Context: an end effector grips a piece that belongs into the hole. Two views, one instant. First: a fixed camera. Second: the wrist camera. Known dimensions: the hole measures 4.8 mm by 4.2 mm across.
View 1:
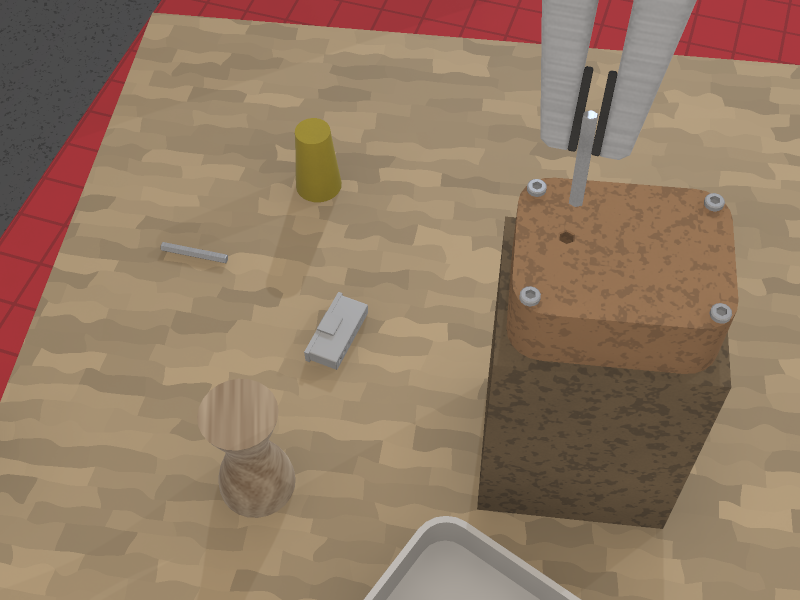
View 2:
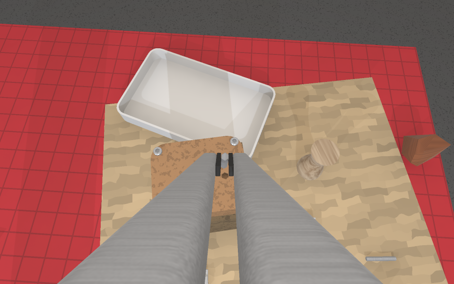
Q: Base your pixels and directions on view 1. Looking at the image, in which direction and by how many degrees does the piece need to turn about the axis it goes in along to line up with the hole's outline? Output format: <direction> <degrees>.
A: counterclockwise 8
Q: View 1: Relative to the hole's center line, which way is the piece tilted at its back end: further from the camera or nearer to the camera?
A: Further
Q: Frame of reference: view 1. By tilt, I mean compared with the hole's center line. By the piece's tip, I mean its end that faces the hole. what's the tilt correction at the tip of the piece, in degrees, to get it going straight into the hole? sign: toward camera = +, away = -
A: -9°
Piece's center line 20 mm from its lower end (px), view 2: [224, 160]
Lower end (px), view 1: [575, 202]
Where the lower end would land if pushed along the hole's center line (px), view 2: [223, 173]
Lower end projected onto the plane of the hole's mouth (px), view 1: [568, 241]
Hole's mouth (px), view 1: [566, 237]
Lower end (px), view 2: [223, 165]
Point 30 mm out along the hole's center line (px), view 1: [578, 171]
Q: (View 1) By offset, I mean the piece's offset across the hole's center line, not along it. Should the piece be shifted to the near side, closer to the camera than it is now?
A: No
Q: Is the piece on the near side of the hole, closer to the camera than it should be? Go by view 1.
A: Yes
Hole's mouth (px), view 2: [225, 175]
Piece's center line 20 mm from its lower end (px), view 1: [585, 148]
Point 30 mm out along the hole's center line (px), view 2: [225, 162]
